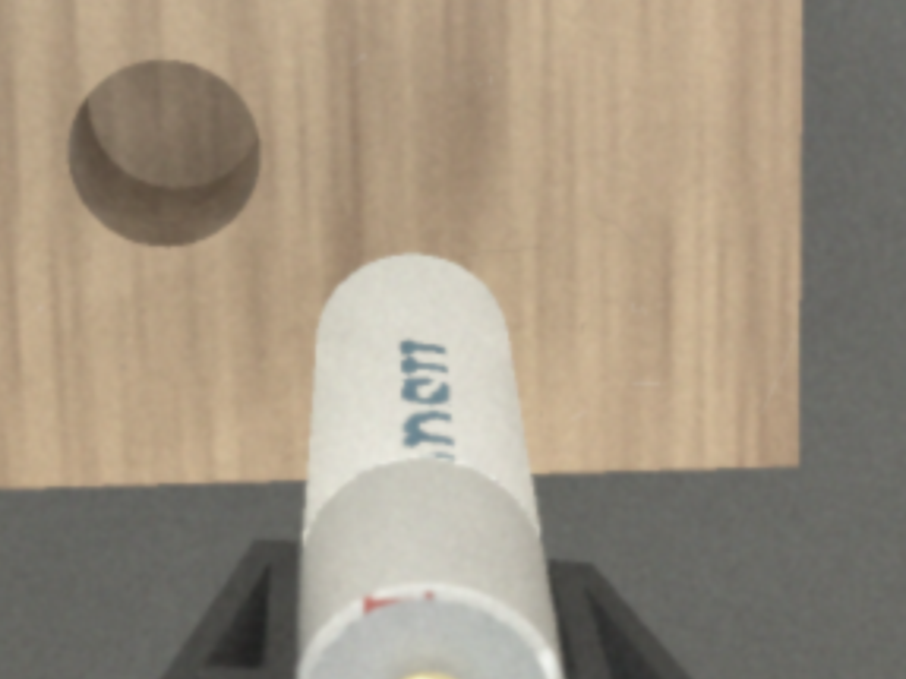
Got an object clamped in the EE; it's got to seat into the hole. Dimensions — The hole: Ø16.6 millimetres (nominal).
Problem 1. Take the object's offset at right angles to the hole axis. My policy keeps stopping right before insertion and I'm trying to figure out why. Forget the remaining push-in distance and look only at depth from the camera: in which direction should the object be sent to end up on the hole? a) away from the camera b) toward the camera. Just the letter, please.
b

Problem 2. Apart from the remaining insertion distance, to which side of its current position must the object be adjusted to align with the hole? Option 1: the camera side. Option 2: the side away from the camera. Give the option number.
1

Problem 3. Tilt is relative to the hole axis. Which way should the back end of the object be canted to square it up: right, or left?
It should be canted right.

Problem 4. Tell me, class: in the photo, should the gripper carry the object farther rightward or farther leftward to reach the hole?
It should carry it farther leftward.

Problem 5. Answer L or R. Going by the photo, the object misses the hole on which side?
R

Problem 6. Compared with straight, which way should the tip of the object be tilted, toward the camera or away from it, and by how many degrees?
Away from the camera, 2°
